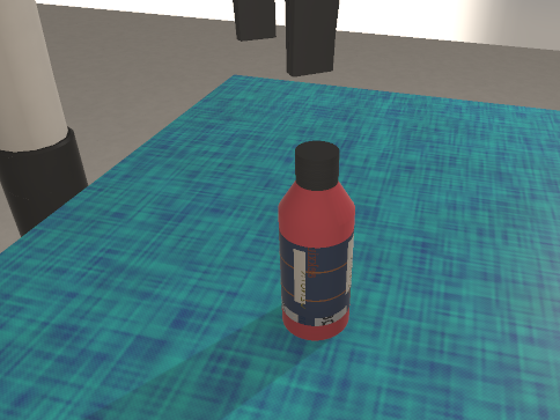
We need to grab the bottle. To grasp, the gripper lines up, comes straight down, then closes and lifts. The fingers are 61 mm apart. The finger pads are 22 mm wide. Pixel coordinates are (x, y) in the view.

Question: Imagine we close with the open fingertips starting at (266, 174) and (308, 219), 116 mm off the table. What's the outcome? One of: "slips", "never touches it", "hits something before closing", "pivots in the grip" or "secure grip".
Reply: slips
